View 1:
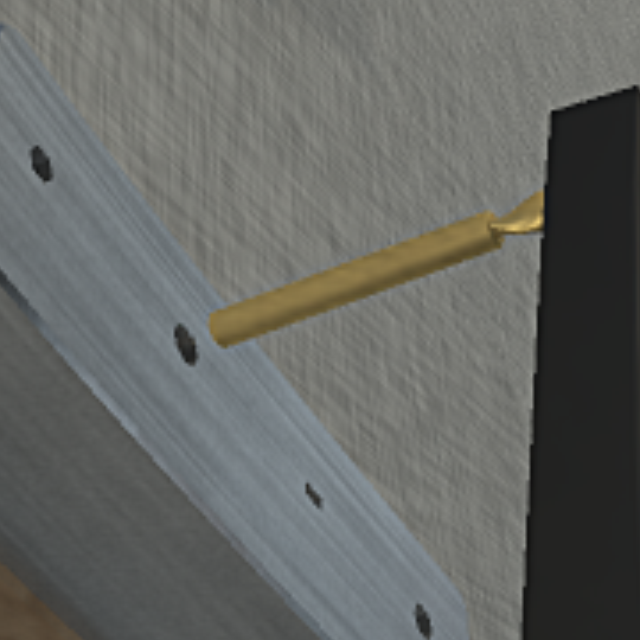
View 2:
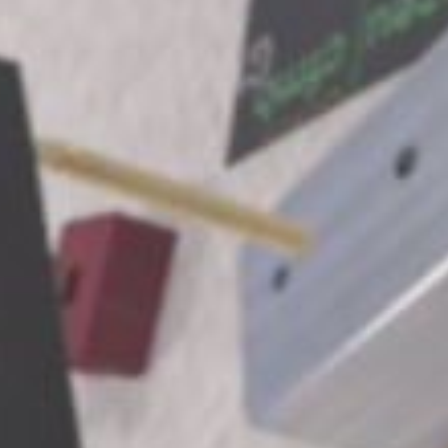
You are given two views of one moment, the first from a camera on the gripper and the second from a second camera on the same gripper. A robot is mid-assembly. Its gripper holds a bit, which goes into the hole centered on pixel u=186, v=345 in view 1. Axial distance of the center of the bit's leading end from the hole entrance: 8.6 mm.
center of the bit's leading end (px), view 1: [215, 331]
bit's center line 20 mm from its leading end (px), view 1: [416, 257]
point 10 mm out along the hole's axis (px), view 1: [276, 312]
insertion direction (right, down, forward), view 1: [-0.93, 0.34, 0.13]
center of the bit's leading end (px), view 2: [302, 240]
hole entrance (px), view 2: [405, 161]
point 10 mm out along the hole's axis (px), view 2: [325, 132]
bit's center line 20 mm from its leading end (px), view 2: [133, 183]
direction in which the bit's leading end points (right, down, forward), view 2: [0.90, 0.32, 0.29]
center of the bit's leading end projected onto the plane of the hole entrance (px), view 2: [371, 264]
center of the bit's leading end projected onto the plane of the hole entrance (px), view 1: [135, 360]
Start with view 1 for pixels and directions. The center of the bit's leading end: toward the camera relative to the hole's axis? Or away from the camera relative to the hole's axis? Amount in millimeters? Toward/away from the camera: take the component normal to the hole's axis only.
11.5 mm toward
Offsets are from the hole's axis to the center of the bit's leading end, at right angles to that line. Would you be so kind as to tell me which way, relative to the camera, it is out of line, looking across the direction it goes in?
Toward the camera
